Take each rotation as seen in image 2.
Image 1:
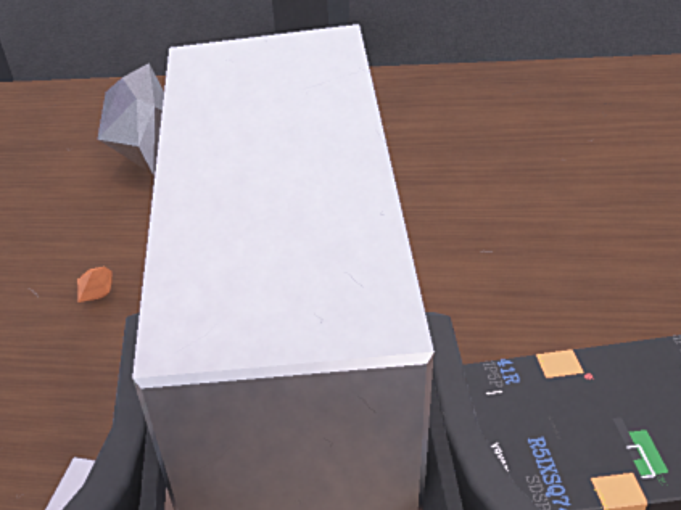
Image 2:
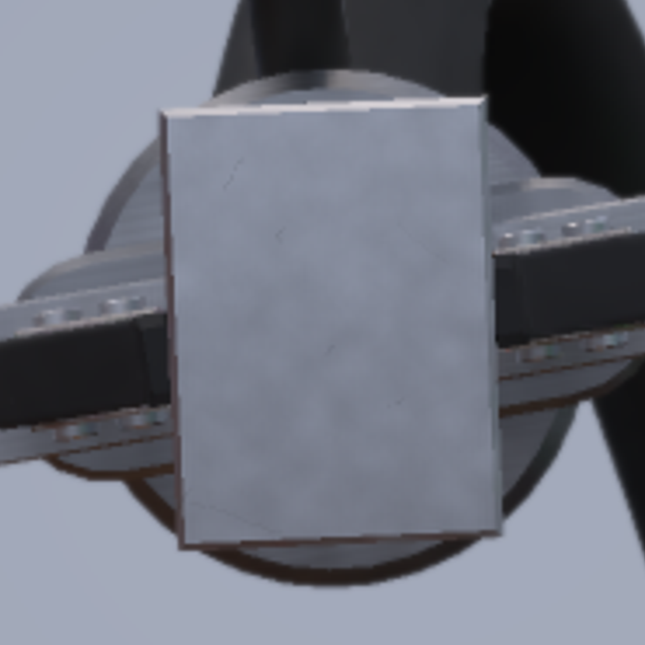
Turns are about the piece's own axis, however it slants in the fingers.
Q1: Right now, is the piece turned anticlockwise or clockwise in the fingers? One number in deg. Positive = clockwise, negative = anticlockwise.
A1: +7

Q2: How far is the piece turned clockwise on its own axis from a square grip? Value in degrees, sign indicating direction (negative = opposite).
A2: +7
